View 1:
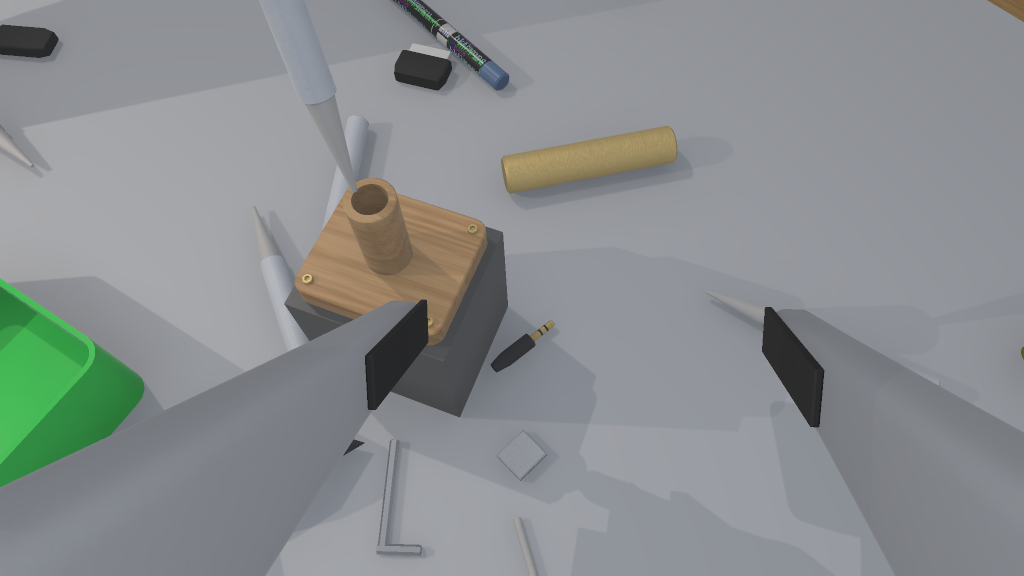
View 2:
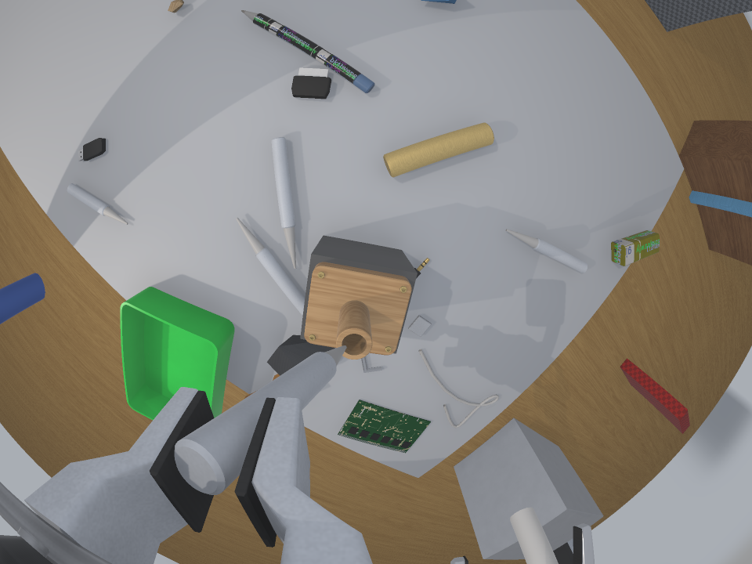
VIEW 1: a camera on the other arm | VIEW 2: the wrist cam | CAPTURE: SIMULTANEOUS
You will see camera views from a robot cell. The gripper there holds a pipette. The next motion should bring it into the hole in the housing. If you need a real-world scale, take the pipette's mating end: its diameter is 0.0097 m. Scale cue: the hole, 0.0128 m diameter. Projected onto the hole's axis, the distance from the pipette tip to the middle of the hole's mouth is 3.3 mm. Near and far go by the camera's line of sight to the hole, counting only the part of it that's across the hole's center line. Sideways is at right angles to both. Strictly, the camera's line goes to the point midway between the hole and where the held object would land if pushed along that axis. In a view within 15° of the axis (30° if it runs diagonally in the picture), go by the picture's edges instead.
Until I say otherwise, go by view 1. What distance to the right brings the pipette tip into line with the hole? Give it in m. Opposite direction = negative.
0.004
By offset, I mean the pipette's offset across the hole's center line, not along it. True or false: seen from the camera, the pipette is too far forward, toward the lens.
False
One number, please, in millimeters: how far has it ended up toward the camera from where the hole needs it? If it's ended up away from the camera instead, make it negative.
-3 mm
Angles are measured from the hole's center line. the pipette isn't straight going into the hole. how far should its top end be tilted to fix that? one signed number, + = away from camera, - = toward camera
-22°
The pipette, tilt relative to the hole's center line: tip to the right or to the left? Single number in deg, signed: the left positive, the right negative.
-1
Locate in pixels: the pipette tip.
[354, 190]
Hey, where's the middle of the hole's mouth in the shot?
[369, 199]
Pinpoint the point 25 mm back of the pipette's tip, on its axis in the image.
[330, 127]
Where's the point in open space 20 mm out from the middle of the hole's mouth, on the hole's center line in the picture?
[357, 164]
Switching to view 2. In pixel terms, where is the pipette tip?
[344, 347]
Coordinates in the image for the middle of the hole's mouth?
[354, 344]
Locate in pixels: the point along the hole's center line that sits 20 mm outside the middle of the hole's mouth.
[354, 366]
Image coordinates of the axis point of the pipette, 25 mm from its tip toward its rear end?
[330, 359]
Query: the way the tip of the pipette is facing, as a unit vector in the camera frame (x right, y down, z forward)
[0.14, -0.01, 0.99]
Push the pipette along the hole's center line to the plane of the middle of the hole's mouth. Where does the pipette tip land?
[344, 343]
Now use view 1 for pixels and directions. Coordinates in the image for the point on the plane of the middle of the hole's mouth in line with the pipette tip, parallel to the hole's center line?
[356, 196]
